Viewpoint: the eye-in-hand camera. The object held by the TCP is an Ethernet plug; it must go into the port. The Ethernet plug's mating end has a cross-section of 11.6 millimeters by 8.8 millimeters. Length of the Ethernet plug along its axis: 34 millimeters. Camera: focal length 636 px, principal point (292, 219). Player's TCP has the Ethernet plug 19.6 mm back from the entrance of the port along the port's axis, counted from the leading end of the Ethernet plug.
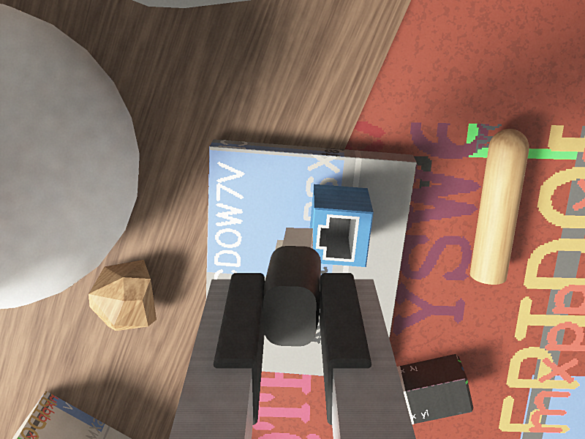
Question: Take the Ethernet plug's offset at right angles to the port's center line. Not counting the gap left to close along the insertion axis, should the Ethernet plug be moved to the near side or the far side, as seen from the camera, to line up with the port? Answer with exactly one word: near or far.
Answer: far
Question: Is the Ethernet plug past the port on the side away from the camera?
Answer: No
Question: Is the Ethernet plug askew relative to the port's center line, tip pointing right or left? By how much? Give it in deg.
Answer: Right, 2°
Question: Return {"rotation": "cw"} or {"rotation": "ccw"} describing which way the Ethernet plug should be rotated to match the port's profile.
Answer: {"rotation": "cw"}
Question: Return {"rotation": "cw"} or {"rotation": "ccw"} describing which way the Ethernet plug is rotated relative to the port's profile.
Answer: {"rotation": "ccw"}
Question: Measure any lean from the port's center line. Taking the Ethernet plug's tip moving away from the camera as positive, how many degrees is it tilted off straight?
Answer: 3°
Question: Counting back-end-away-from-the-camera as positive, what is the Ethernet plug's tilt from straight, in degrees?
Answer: -3 degrees
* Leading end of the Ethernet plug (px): (299, 249)
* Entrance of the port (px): (340, 238)
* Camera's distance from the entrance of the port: 17.9 cm
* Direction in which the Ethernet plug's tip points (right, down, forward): [0.07, -0.34, 0.94]
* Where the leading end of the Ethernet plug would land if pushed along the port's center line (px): (300, 219)
